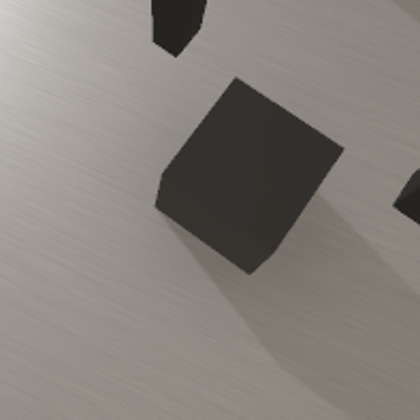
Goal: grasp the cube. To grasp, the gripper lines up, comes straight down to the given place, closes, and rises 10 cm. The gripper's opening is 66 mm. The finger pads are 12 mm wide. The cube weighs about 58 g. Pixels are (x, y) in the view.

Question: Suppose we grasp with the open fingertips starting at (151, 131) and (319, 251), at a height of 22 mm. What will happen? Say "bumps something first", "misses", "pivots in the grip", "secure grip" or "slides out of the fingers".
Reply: secure grip
